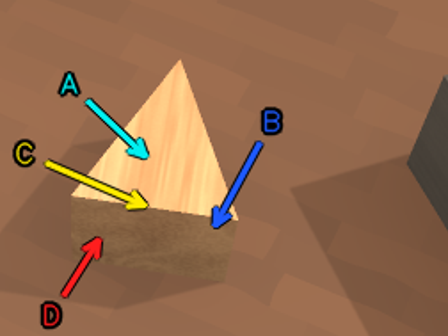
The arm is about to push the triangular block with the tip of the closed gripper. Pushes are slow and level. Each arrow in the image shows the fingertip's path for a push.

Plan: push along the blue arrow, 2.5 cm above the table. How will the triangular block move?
It slides, and turns clockwise by about 20° (seen from above).
